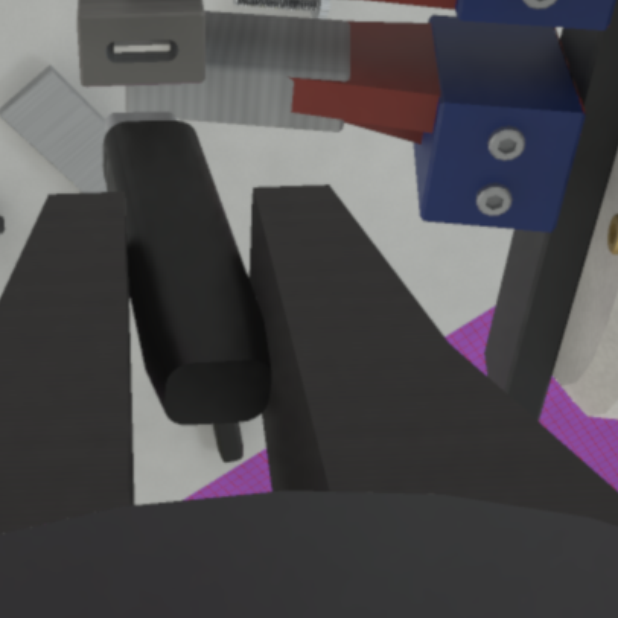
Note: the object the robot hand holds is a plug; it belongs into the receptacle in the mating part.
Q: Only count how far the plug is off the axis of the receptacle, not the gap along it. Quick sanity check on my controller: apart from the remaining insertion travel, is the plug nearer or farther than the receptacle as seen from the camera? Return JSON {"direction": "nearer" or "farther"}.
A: {"direction": "farther"}

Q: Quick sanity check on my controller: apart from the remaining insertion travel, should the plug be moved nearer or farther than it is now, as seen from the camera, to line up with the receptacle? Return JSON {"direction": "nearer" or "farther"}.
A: {"direction": "nearer"}

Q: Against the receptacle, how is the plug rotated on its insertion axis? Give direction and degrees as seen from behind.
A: Clockwise 5°

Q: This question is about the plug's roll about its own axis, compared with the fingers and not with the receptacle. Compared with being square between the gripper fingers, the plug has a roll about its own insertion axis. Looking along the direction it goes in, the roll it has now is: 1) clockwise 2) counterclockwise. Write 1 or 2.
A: 1

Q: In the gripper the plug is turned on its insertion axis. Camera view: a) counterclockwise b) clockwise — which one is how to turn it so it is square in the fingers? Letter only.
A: a

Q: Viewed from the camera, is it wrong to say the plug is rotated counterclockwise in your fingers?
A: Yes

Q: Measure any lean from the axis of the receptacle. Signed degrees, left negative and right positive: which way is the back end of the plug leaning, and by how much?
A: +6°

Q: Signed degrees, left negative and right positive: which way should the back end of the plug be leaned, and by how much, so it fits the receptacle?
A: -6°
